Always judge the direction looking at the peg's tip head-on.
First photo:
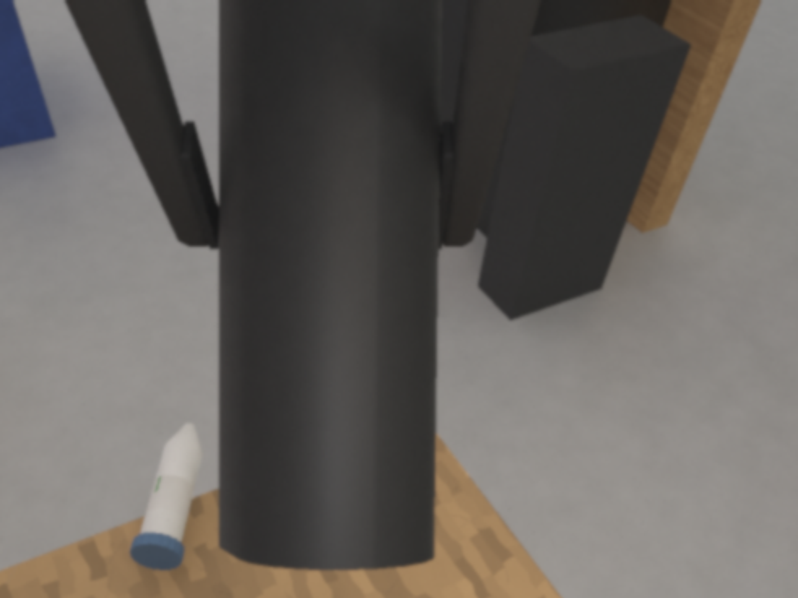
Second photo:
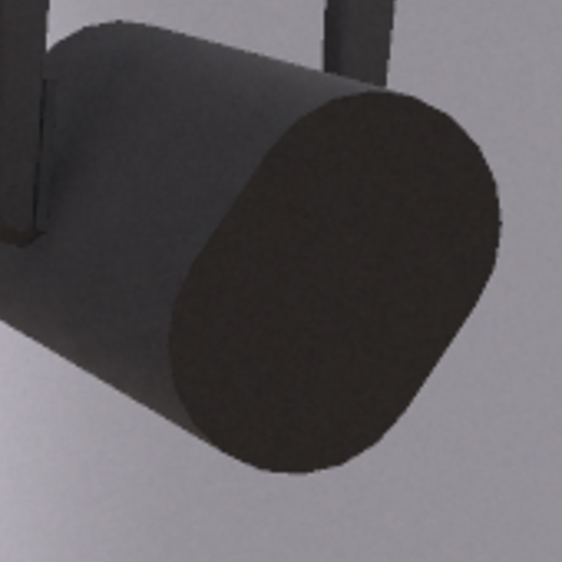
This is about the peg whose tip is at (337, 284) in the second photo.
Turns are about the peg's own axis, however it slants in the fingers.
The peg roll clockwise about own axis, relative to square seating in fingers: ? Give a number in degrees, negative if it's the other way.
23
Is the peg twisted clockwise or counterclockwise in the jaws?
clockwise
